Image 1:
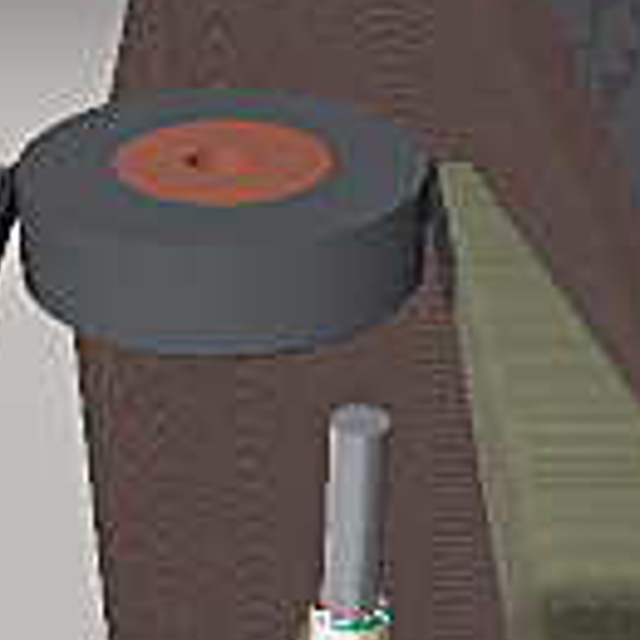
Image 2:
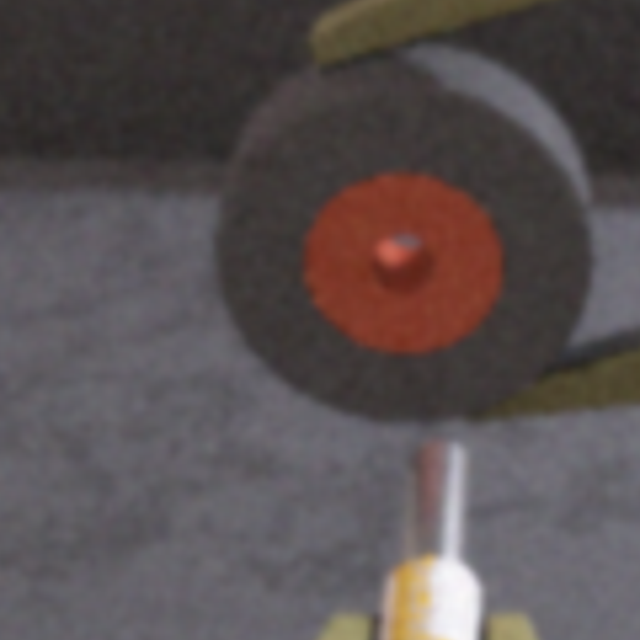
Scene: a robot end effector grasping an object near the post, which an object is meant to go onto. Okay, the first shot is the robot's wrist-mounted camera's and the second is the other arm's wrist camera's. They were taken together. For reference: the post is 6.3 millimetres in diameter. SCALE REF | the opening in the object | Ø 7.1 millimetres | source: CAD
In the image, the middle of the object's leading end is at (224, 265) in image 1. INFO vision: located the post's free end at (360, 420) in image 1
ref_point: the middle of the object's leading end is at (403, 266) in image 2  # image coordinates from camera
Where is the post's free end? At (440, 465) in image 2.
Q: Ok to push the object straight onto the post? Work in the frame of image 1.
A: Not yet. Shift the object 15.1 mm right and 0.6 mm to the far side. Then push it straight on.
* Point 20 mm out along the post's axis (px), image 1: (369, 253)
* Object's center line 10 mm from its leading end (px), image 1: (222, 177)
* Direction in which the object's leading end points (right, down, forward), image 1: [0.01, 0.92, 0.38]
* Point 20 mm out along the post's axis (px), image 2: (445, 375)
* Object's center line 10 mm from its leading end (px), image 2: (407, 226)
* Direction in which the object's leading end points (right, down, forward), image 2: [0.00, 0.60, -0.80]
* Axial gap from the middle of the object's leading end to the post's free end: 18.2 mm
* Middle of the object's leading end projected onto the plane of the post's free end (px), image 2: (395, 344)
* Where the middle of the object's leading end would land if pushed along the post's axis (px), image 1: (220, 417)
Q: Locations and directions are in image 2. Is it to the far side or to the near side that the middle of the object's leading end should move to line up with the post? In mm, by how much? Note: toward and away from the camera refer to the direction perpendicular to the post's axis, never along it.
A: 14.0 mm to the far side
